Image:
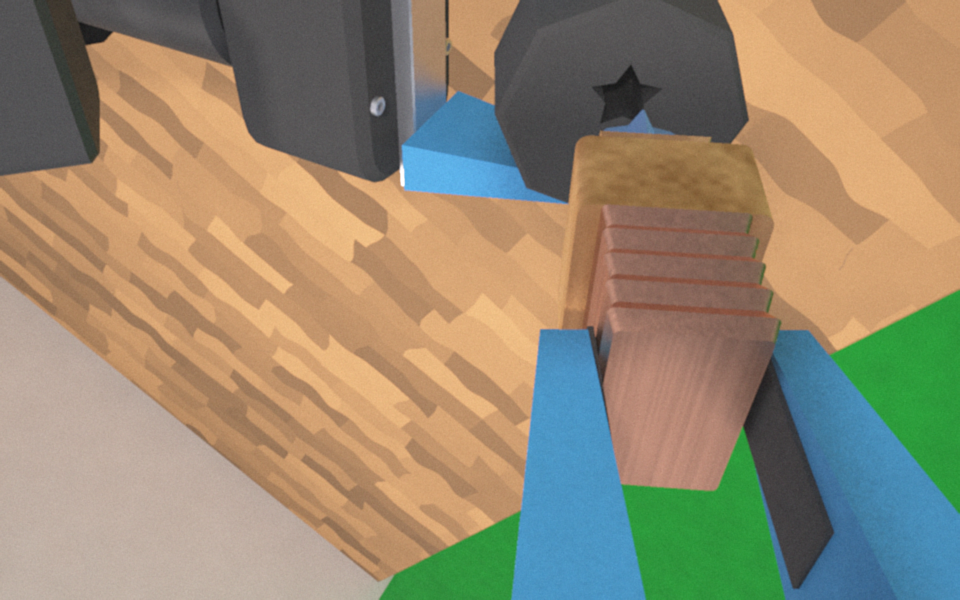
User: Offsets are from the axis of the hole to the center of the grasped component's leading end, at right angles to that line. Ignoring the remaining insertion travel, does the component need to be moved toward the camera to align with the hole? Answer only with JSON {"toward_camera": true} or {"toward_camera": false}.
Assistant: {"toward_camera": false}
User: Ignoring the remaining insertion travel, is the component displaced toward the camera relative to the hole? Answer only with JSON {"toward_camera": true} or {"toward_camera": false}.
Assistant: {"toward_camera": true}
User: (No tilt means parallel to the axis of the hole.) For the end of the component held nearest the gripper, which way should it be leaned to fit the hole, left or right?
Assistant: right
